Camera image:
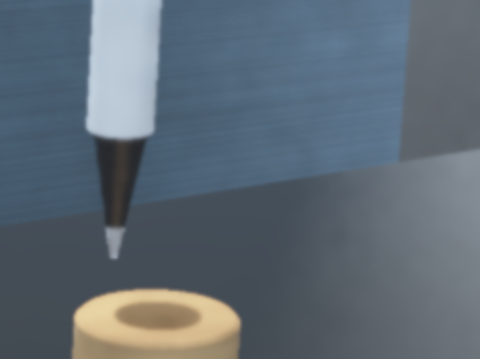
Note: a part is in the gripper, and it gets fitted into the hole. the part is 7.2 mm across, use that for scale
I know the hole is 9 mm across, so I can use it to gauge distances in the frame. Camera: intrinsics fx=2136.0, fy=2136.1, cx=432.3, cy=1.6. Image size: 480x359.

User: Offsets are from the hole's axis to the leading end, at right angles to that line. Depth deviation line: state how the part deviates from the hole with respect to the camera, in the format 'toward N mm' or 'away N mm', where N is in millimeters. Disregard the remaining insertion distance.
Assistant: away 18 mm
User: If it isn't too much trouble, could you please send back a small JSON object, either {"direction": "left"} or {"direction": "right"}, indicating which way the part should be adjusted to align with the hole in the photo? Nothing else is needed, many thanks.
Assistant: {"direction": "right"}
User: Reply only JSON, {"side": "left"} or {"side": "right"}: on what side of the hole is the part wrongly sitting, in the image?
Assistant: {"side": "left"}
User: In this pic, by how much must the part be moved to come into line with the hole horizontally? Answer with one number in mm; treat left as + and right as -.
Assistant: -5 mm
